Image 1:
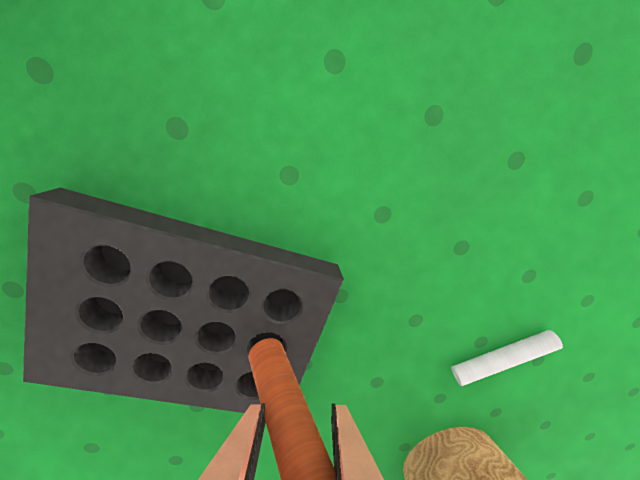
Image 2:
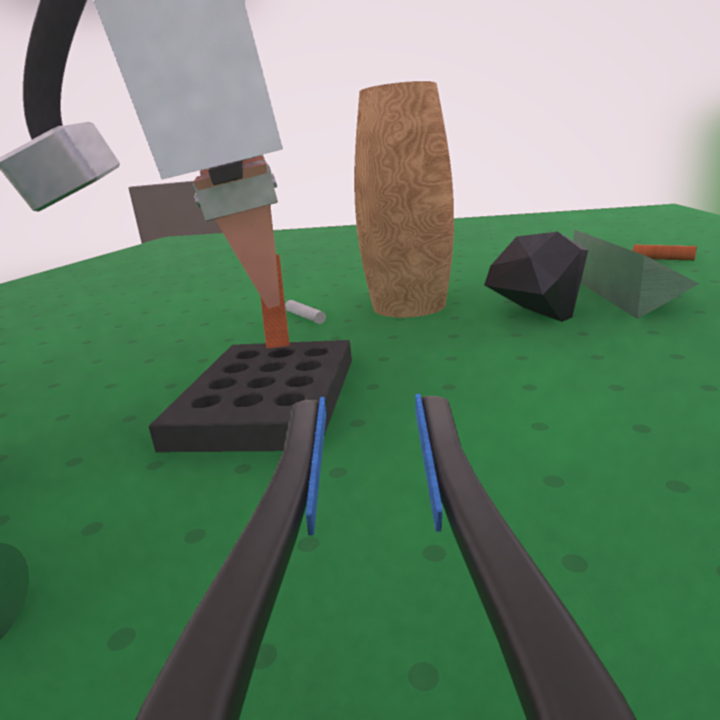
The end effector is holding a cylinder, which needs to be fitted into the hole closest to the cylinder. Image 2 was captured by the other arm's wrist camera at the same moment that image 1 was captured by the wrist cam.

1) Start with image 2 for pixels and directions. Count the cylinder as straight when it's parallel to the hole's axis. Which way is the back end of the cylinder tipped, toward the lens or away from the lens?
Away from the lens
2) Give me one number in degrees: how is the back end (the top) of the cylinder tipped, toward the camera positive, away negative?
-16.6°
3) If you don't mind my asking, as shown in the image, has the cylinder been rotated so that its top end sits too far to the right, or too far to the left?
Its top end sits 2.2° too far to the right.
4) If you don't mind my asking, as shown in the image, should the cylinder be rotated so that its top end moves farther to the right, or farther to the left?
Its top end should move 2.2° farther to the left.
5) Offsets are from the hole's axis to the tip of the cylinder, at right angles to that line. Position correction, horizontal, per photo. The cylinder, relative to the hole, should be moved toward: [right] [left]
Right
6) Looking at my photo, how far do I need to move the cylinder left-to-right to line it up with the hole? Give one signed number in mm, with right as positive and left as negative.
+1.5 mm
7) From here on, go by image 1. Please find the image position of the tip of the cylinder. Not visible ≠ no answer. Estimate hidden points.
[266, 352]
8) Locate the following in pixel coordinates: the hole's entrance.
[267, 348]
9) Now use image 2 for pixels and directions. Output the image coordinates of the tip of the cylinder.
[277, 346]
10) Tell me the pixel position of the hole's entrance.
[281, 352]
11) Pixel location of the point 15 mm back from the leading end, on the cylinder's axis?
[274, 318]
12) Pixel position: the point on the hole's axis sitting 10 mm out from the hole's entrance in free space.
[279, 335]
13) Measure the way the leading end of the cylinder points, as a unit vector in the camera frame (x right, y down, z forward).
[0.10, 0.99, 0.08]
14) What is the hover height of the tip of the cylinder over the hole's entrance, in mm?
3.9 mm
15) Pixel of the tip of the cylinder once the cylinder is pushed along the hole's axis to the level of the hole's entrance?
[279, 353]
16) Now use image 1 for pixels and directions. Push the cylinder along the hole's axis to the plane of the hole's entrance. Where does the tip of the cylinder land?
[266, 345]
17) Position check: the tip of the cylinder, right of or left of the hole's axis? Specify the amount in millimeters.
left, 0.4 mm
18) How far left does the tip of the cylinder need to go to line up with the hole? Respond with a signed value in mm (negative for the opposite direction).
-0.4
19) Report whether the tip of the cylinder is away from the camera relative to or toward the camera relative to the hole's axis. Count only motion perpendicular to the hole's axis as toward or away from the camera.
toward
